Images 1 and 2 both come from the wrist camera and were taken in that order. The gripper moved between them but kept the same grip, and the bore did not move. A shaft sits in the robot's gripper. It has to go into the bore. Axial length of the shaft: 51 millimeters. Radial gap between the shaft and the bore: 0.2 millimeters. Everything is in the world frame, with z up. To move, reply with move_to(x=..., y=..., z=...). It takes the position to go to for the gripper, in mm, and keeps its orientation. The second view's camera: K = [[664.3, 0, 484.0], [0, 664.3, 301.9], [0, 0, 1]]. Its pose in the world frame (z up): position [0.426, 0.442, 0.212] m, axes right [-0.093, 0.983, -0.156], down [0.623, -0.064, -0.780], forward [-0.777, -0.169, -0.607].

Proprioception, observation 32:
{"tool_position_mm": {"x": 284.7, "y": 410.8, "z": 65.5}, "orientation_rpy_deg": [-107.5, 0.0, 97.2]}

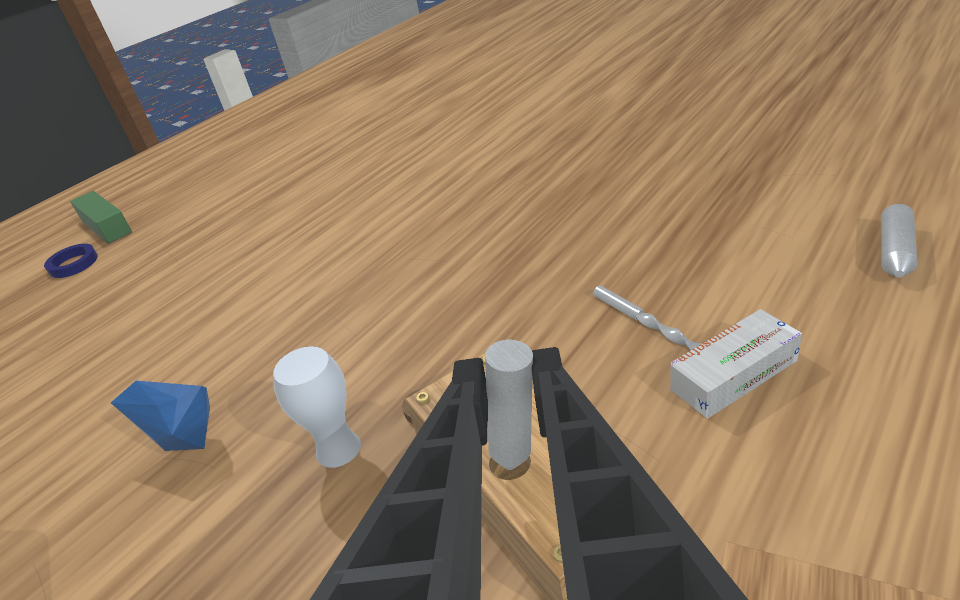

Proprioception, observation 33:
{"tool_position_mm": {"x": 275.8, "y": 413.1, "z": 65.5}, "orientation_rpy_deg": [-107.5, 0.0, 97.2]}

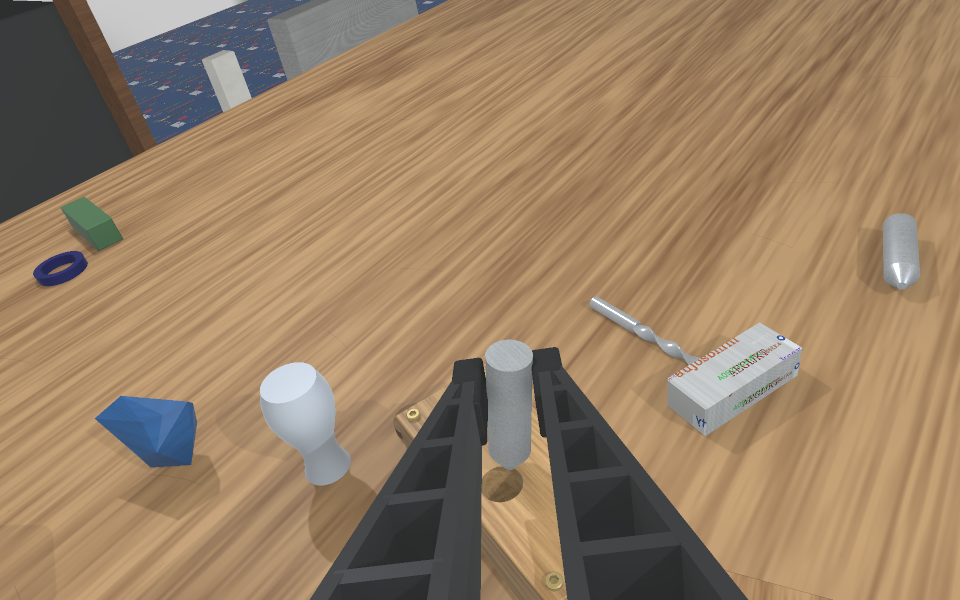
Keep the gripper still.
move_to(x=275.8, y=413.1, z=65.5)
